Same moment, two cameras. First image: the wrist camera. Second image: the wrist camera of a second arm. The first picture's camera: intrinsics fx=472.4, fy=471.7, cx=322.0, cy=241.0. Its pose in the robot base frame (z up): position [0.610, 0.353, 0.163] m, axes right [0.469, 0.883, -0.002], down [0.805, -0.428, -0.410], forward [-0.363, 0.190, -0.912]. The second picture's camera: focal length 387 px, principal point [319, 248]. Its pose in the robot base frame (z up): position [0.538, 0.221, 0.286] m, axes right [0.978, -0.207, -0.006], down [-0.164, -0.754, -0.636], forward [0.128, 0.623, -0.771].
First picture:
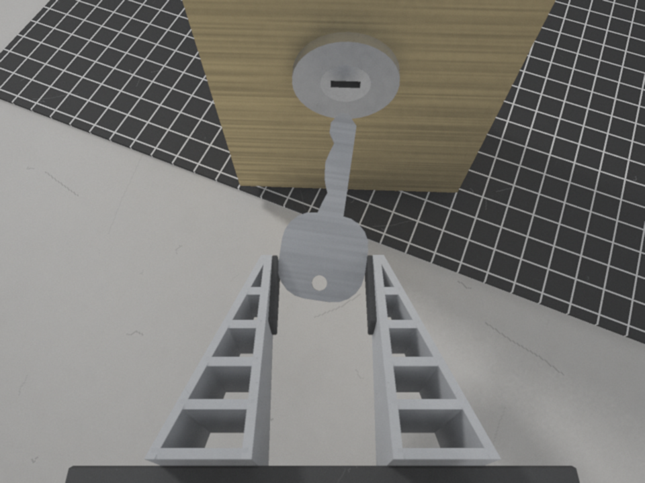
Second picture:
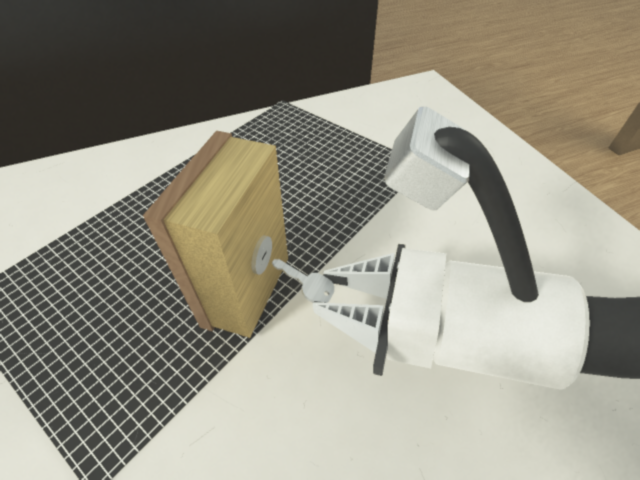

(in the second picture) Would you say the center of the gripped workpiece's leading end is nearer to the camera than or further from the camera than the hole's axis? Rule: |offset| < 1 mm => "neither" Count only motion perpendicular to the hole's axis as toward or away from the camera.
further
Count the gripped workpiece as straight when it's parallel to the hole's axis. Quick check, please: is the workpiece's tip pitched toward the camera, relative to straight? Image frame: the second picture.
Yes
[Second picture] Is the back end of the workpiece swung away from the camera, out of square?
Yes
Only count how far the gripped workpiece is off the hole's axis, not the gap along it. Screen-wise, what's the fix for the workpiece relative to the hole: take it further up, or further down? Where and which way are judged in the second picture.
Take it further up on the screen.
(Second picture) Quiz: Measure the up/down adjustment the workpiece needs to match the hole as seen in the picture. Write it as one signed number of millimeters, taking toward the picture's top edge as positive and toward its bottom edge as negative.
+2.5 mm
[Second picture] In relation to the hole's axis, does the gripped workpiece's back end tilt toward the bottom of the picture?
yes
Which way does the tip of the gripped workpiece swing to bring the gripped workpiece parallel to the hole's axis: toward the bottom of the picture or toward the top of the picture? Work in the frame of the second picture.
down
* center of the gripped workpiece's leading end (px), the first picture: [344, 114]
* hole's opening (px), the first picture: [345, 84]
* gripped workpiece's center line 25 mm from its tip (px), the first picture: [330, 205]
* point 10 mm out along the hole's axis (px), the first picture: [344, 114]
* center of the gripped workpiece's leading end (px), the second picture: [273, 261]
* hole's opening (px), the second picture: [264, 255]
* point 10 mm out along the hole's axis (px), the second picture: [276, 258]
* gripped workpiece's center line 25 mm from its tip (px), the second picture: [302, 279]
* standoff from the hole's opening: 6.5 mm
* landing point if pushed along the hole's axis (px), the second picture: [264, 259]
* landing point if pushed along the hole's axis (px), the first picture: [344, 95]
